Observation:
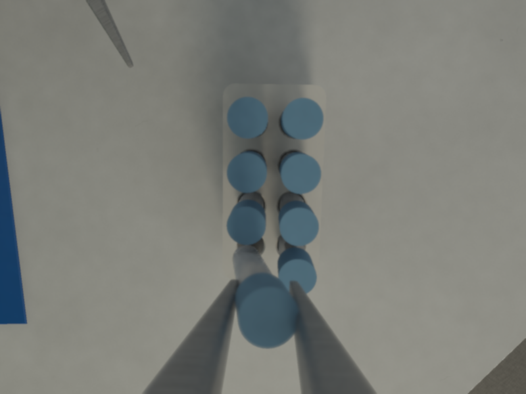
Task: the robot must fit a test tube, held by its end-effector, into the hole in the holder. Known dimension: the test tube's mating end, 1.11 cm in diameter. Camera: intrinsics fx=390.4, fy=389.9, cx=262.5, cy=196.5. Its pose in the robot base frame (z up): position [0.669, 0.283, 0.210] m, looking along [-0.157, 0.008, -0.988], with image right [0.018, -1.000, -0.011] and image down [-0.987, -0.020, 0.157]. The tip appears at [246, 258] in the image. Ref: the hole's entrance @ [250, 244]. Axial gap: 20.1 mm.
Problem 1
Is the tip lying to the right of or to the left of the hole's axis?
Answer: left
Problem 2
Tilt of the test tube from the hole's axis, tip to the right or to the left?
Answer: left
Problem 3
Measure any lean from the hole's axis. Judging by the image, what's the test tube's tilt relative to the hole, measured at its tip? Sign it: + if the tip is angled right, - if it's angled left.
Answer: -6°
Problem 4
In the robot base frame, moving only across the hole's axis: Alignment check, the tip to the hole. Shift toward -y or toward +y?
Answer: -y
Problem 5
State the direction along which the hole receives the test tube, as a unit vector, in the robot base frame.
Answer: [0.00, 0.00, -1.00]
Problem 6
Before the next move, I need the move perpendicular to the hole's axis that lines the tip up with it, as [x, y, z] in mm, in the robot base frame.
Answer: [-0.1, -0.8, 0.0]
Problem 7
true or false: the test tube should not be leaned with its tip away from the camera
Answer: true
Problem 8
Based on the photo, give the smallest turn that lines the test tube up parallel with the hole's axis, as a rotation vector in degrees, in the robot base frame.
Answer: [-7, -8, 0]
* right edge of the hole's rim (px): [264, 247]
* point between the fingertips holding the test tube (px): [263, 286]
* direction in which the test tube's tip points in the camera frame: [-0.11, -0.02, 0.99]
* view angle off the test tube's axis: 11°
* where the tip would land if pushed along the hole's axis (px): [248, 244]
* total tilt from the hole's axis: 10°
